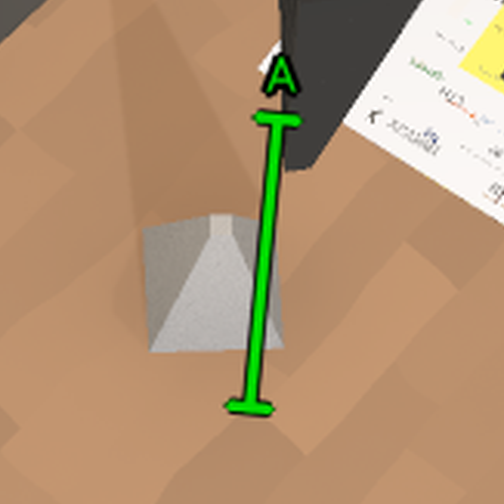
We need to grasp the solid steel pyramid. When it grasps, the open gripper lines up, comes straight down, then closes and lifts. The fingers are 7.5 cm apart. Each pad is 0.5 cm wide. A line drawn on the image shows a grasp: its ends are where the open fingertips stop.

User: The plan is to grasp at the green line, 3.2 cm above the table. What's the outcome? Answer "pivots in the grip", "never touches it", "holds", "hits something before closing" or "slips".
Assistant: never touches it
